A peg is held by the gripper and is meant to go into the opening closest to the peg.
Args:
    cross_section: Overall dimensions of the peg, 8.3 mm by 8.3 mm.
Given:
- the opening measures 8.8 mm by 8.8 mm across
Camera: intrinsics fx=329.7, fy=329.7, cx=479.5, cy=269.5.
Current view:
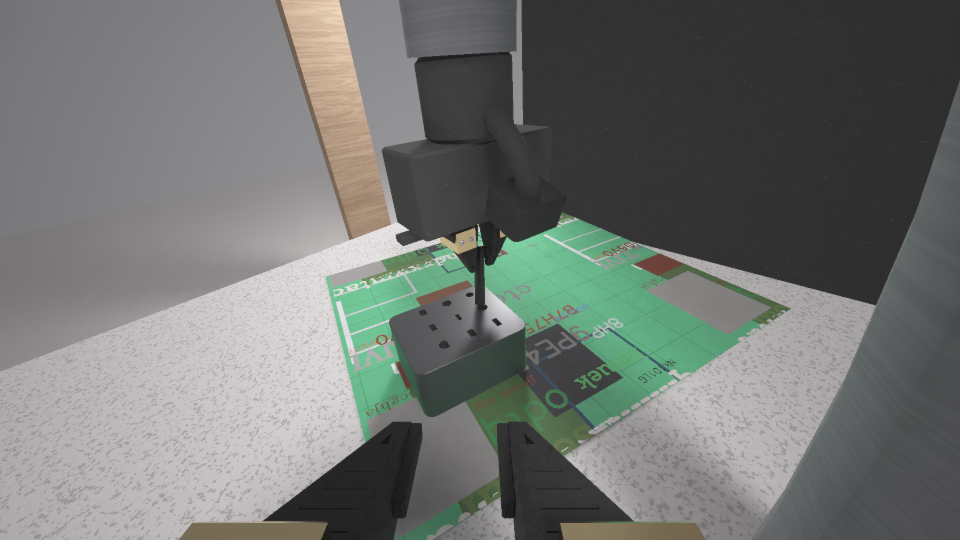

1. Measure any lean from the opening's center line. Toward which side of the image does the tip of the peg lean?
Left

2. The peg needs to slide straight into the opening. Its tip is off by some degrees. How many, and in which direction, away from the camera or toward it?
20 degrees, toward the camera.

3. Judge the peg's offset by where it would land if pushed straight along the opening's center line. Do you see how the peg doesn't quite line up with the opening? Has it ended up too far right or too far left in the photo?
It's ended up too far left.

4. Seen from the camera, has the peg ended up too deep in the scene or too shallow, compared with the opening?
Too deep
